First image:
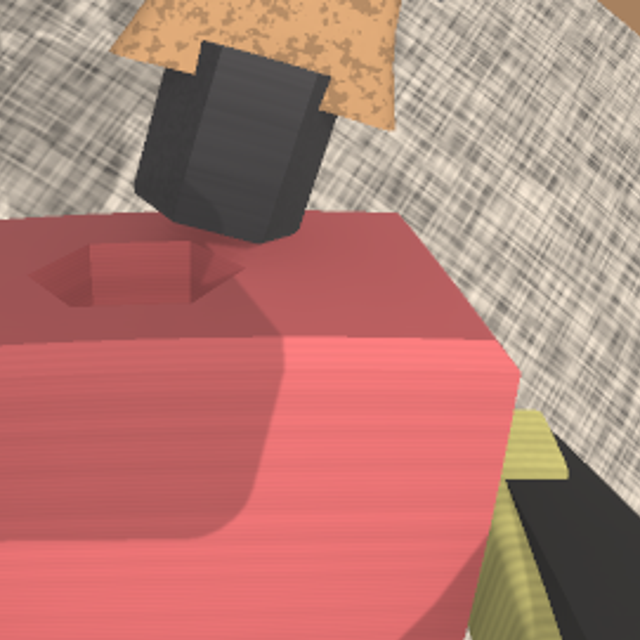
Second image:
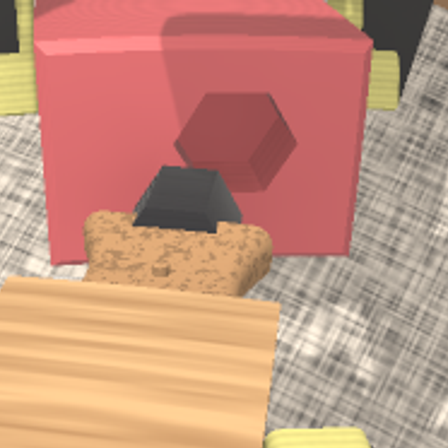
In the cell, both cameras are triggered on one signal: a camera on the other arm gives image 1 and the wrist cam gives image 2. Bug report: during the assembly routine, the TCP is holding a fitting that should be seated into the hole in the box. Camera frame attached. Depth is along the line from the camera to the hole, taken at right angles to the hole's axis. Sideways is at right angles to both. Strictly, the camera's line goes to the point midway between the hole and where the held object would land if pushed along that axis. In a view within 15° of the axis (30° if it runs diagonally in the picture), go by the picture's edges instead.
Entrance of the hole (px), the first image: (135, 270)
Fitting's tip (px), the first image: (215, 213)
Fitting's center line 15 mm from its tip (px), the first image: (262, 58)
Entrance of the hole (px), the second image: (236, 143)
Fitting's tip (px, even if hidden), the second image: (189, 207)
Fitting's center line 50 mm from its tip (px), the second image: (120, 414)
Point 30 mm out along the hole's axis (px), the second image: (283, 235)
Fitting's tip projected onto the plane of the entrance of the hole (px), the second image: (187, 201)
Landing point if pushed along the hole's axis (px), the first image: (215, 236)
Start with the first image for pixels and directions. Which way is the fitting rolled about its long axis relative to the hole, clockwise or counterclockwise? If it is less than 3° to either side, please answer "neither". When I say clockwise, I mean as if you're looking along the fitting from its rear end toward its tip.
neither
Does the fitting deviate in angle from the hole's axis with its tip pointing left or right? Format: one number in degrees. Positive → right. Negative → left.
-15.9
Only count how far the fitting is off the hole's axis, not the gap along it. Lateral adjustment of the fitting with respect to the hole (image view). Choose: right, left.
Left
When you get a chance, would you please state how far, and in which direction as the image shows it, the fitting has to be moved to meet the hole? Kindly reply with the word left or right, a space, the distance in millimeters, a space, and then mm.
left 6.9 mm
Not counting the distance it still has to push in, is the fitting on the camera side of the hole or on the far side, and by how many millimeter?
On the far side, 9.1 mm.
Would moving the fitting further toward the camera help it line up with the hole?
Yes
